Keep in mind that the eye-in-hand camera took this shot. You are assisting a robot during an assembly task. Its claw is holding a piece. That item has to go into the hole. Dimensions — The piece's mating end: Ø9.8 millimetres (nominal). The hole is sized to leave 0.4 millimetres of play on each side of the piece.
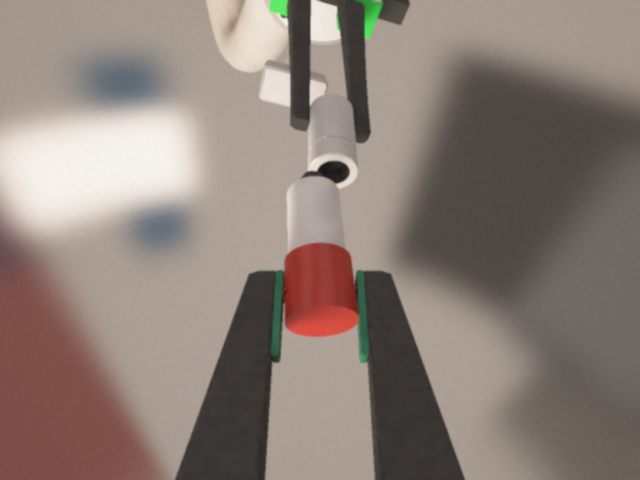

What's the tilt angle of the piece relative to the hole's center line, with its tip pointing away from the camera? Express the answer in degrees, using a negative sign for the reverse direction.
0
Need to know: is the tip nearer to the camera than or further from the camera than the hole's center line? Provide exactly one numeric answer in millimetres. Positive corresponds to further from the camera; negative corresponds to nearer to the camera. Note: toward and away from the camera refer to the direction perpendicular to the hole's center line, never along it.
-6.8
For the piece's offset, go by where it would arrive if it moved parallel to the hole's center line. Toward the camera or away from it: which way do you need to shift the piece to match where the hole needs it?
Away
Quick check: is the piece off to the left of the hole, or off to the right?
It's off to the left.
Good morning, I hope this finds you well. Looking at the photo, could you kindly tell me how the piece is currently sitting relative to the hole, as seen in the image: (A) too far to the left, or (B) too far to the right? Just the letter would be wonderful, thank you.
A
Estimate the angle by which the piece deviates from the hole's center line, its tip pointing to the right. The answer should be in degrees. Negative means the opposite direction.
-3
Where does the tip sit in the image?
(312, 177)
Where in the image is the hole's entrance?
(333, 172)
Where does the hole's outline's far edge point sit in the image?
(333, 184)
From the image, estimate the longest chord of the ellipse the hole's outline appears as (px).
34 px
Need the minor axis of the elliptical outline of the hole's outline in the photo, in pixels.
24 px
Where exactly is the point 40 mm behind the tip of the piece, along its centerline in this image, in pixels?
(320, 300)
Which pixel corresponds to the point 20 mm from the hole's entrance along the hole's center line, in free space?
(335, 222)
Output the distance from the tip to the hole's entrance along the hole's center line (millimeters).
8.4 mm
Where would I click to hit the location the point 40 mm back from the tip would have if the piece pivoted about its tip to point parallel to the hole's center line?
(312, 301)
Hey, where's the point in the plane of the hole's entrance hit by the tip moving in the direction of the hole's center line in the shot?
(312, 157)
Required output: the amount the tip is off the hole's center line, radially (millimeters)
9.4 mm
